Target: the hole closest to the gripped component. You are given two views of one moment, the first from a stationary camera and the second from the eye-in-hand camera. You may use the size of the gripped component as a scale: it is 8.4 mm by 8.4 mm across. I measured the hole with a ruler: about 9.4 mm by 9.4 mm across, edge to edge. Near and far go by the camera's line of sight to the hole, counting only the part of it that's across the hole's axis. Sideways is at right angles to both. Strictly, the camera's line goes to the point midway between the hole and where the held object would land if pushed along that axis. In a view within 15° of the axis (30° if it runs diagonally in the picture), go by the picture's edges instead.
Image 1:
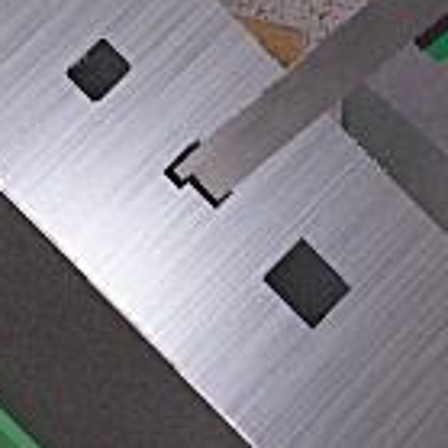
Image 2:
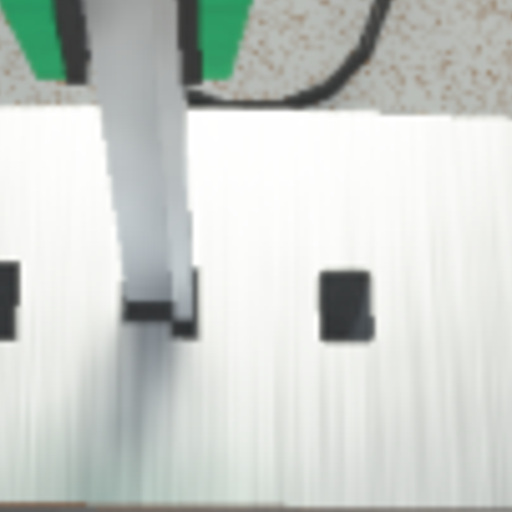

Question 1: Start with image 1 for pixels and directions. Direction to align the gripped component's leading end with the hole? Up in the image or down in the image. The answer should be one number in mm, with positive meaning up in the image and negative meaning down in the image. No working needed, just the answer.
0.1
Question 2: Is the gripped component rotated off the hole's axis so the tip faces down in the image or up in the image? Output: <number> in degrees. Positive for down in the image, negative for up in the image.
-2
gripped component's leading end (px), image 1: (206, 174)
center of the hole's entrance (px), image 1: (203, 176)
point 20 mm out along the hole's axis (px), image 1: (261, 120)
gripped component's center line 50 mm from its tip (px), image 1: (372, 35)
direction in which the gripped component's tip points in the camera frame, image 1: [-0.34, 0.29, 0.90]
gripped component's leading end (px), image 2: (159, 287)
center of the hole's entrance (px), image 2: (160, 302)
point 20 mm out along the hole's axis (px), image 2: (160, 234)
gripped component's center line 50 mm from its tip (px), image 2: (140, 84)
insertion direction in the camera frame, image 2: [-0.04, 0.33, 0.94]
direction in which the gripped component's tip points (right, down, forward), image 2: [0.00, 0.33, 0.94]
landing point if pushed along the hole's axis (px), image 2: (159, 295)
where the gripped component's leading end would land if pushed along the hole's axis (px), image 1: (199, 180)
